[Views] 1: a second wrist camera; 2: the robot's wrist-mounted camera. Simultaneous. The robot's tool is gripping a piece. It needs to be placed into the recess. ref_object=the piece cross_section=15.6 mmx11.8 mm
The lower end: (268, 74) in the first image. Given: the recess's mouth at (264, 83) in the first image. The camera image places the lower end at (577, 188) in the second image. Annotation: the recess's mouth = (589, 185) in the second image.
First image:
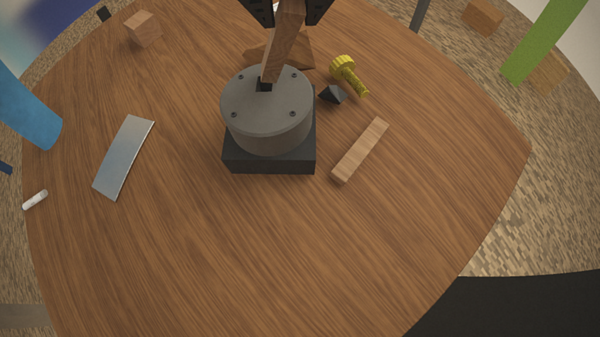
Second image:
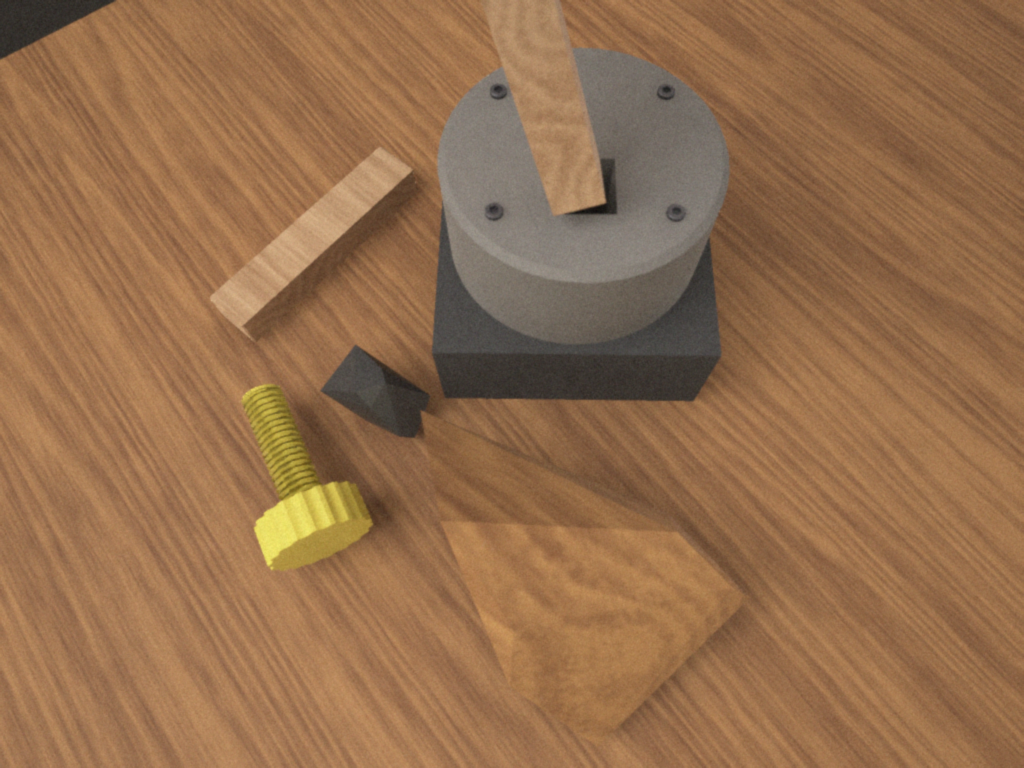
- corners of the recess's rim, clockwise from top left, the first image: (257, 76), (273, 75), (271, 91), (255, 92)
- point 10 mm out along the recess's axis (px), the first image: (262, 74)
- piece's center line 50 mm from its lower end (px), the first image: (282, 34)
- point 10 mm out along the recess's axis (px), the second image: (593, 157)
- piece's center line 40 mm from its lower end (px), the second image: (528, 19)
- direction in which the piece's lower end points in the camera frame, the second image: [0.30, 0.56, 0.77]
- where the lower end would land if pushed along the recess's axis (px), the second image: (575, 203)
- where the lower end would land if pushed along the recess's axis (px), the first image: (269, 78)

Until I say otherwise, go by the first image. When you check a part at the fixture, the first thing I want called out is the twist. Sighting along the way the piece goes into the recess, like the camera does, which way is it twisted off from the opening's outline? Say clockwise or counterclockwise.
counterclockwise

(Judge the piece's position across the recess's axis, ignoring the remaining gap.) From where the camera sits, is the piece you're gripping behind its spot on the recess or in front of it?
Behind

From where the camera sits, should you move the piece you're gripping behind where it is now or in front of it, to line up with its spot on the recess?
In front

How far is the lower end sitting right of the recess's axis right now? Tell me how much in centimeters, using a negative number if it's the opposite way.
0.44

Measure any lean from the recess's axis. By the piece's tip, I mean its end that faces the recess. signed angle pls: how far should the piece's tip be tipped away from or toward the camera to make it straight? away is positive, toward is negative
-16.8°

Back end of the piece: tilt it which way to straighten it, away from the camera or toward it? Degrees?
Away from the camera, 16.8°

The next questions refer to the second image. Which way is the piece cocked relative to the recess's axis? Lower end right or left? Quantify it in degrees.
right, 18.1°
